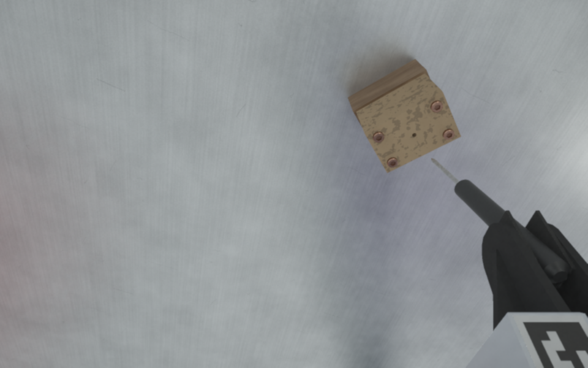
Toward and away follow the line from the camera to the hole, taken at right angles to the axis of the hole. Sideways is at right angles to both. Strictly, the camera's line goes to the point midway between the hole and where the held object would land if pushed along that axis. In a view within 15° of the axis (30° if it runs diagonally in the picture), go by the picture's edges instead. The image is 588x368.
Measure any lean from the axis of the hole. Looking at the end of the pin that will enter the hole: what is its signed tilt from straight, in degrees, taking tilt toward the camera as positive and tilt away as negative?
-6.9°

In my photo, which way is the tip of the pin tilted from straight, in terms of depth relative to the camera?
Away from the camera

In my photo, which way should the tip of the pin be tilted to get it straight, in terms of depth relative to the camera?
Toward the camera

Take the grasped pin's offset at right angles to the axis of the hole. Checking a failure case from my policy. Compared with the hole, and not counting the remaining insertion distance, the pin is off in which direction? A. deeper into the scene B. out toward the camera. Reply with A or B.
B

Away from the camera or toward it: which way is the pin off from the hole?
toward

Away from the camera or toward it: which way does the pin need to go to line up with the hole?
away

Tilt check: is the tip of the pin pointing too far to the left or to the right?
left

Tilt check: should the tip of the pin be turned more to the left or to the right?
right

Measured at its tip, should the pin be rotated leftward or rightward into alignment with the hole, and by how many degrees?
Rightward, 7.2°
